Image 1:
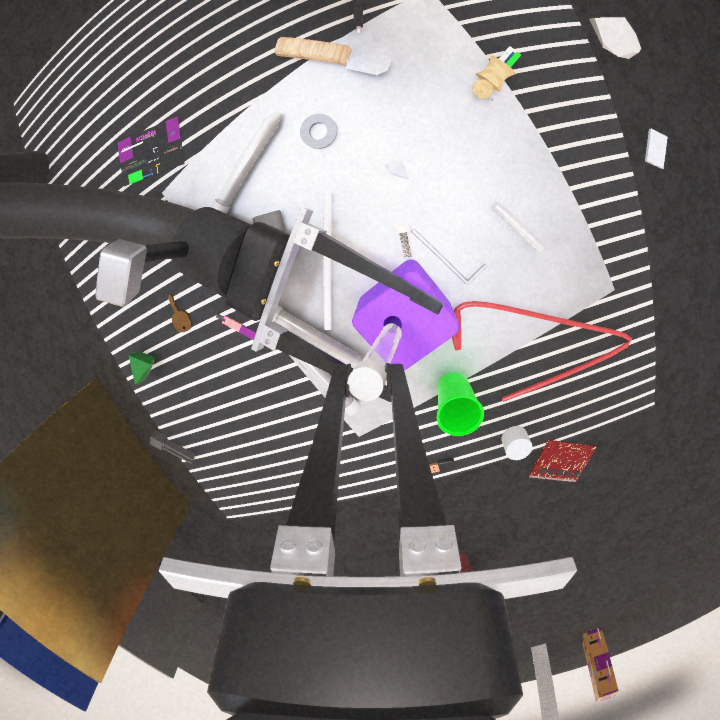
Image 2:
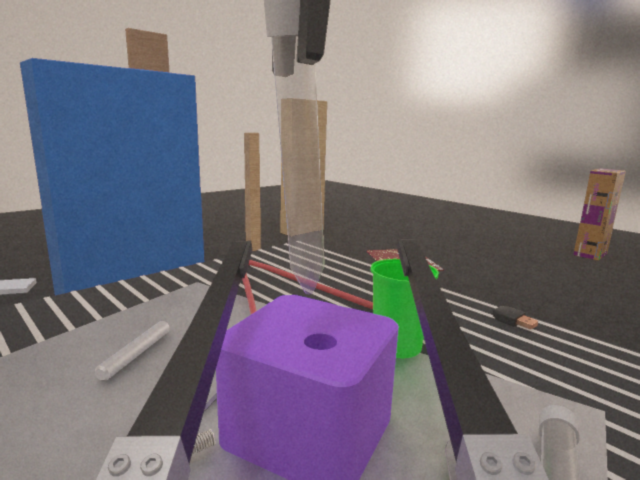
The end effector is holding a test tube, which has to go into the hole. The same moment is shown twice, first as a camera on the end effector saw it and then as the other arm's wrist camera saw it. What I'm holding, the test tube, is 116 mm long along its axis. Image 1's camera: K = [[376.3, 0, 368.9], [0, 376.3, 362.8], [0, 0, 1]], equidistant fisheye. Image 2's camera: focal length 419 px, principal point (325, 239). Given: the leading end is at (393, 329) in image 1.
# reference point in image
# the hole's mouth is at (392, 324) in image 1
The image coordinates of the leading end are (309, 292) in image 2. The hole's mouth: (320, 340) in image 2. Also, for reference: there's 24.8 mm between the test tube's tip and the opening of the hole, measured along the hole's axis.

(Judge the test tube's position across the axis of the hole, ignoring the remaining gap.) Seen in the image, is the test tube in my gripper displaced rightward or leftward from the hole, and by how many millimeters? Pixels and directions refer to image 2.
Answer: Leftward, 5.8 mm
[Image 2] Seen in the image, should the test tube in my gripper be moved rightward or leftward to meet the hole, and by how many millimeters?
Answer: Rightward, 5.8 mm
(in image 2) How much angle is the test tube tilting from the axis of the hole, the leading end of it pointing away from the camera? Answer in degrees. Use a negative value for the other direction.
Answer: 8
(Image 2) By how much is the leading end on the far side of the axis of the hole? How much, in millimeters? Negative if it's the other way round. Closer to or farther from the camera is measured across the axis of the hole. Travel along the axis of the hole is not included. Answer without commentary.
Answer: -1.0
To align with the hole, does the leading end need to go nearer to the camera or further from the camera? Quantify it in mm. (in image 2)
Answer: Further, 1.0 mm
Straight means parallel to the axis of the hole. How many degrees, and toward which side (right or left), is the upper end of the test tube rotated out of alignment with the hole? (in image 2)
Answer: 4° to the left
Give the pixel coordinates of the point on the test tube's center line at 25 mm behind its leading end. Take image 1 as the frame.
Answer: (389, 337)
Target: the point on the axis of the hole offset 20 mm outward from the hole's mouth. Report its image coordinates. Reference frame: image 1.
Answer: (392, 333)
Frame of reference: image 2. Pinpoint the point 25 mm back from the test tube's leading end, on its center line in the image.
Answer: (305, 241)
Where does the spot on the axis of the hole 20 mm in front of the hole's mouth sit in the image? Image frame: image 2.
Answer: (321, 301)
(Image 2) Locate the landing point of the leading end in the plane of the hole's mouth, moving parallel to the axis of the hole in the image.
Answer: (308, 341)
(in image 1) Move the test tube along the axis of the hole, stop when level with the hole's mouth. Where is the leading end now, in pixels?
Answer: (394, 318)
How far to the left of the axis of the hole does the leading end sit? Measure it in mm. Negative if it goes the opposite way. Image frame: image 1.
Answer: -1.1
